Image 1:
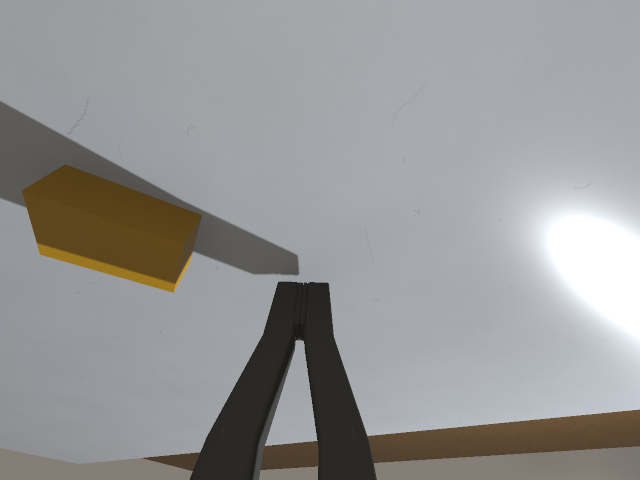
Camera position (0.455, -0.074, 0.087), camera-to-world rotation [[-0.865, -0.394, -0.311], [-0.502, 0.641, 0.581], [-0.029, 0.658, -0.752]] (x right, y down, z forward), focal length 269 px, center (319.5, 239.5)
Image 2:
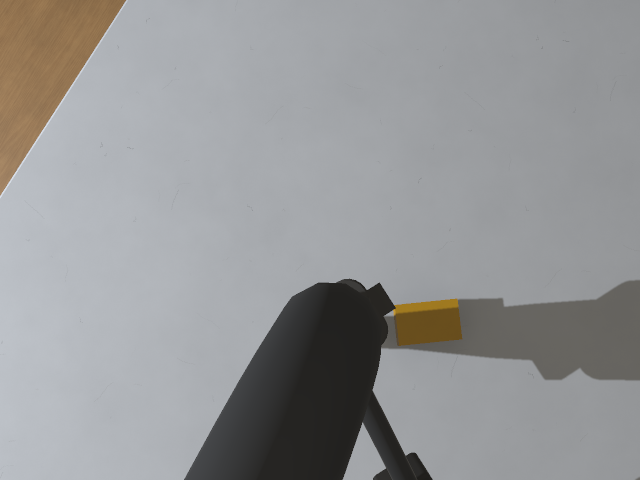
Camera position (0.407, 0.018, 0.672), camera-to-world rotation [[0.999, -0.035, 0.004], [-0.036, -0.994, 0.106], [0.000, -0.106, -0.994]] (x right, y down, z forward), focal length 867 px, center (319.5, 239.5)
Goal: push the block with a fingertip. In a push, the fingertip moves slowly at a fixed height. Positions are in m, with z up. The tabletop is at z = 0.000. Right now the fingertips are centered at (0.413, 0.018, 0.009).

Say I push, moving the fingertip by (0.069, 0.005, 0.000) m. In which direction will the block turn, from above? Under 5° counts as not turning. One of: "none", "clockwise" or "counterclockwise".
none
